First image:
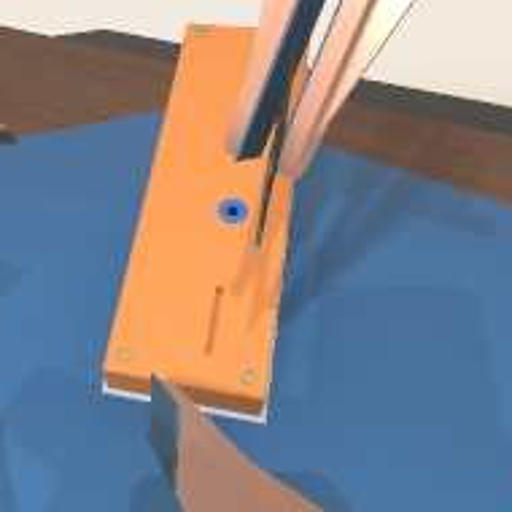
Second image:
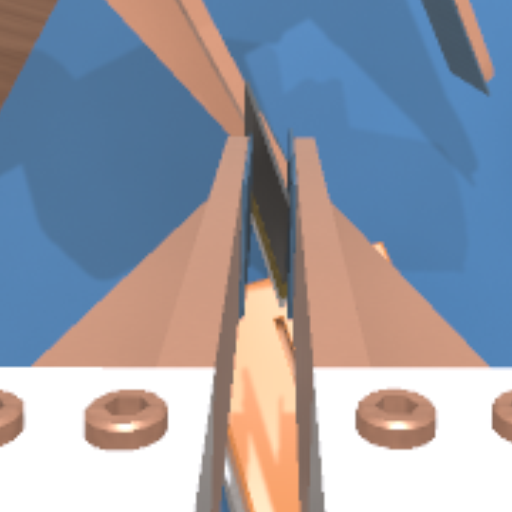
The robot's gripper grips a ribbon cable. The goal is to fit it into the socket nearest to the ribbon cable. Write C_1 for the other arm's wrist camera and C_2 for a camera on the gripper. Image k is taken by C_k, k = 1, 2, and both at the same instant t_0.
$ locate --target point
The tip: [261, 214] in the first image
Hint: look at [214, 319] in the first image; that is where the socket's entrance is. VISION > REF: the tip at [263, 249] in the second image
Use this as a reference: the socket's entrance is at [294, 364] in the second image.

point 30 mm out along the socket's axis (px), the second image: [299, 306]
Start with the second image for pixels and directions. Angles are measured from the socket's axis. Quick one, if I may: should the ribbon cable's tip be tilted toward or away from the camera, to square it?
Toward
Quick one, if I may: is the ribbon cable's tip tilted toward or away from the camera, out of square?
Away
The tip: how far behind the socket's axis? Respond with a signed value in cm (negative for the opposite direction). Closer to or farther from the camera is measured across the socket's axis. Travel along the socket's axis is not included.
-0.2
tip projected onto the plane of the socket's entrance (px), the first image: [238, 326]
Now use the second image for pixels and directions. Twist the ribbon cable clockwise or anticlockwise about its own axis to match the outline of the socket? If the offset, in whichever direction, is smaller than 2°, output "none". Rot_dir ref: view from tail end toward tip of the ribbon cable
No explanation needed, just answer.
none
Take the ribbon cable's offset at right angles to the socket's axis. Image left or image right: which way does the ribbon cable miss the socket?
Image left
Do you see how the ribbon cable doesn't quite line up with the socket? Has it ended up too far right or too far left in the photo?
It's ended up too far left.
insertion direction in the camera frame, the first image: [0.11, 0.45, 0.89]
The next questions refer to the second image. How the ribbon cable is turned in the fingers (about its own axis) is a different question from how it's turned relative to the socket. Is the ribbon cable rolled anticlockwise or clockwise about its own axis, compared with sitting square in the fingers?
anticlockwise
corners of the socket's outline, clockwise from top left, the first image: [217, 285], [223, 286], [211, 354], [205, 353]
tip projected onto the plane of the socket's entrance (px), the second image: [261, 371]
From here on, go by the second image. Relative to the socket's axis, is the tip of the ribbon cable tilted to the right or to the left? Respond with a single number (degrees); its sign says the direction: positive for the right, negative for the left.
-1
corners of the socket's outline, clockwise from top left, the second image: [274, 319], [282, 316], [315, 413], [307, 415]
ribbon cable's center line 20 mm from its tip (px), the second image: [265, 194]
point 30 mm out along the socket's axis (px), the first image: [220, 268]
